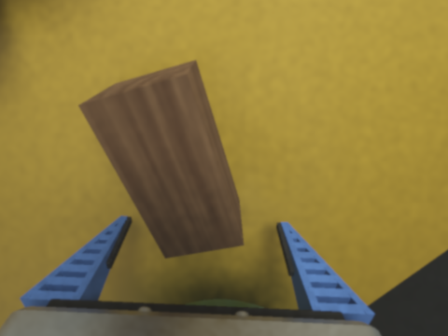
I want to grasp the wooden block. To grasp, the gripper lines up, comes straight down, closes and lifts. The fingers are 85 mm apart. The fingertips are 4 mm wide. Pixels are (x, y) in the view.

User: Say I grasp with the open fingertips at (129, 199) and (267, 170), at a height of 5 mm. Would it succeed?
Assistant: Yes
